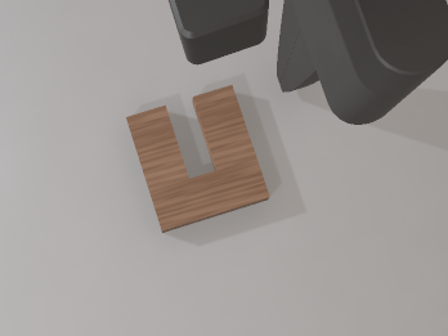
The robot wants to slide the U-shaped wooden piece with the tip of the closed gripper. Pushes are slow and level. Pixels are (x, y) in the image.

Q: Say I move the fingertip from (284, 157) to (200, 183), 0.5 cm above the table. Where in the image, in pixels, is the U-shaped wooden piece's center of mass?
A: (198, 162)

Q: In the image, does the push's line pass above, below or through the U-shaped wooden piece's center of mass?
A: Below it

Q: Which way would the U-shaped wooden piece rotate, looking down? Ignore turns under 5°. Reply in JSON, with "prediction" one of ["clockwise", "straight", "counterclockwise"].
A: {"prediction": "clockwise"}
